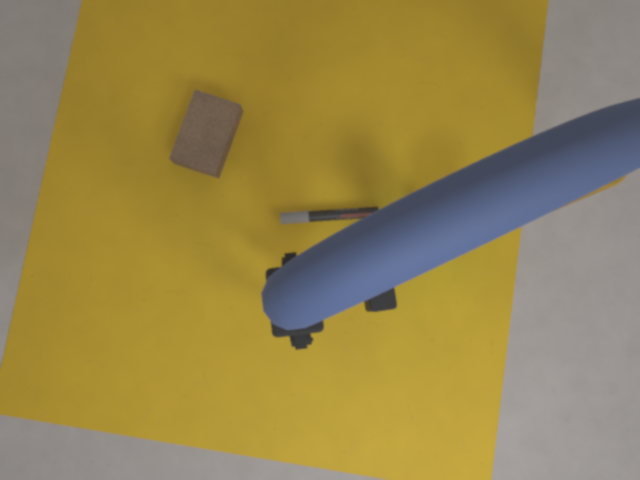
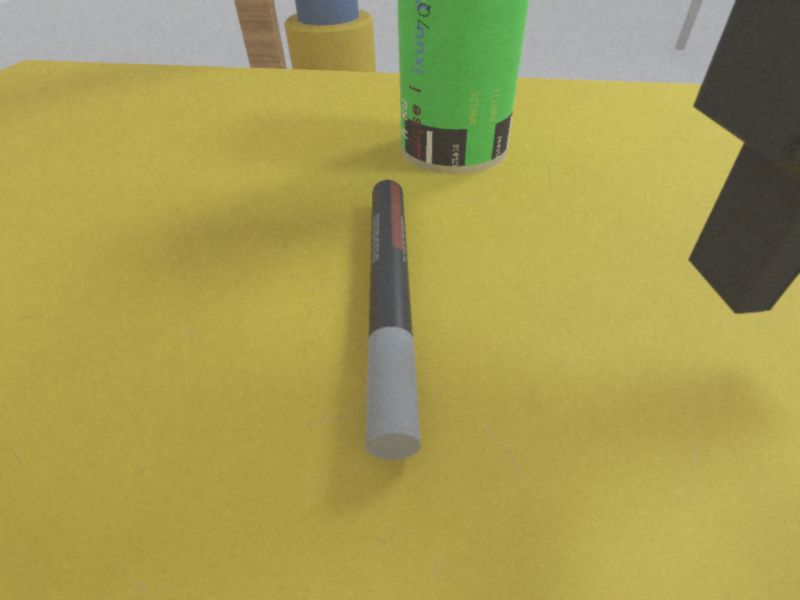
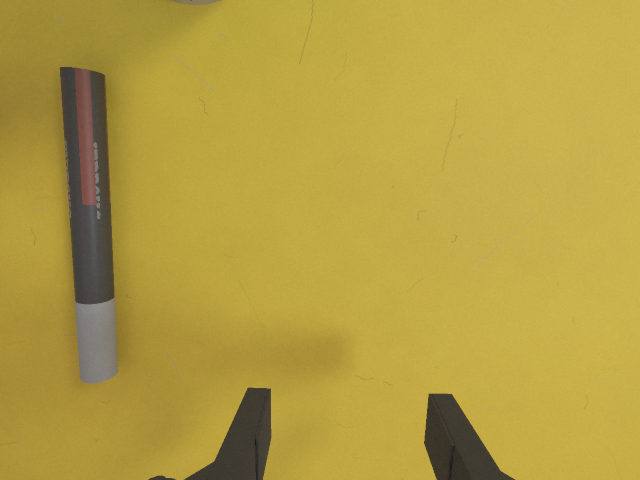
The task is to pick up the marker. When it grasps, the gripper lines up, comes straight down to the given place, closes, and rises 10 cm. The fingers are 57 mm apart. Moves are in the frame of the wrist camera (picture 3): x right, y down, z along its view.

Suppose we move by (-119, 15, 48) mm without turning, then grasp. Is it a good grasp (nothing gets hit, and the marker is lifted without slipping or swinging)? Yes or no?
No

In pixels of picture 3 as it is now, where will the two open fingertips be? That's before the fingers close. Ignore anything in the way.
(47, 397) and (160, 401)

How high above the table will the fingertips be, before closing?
10 mm
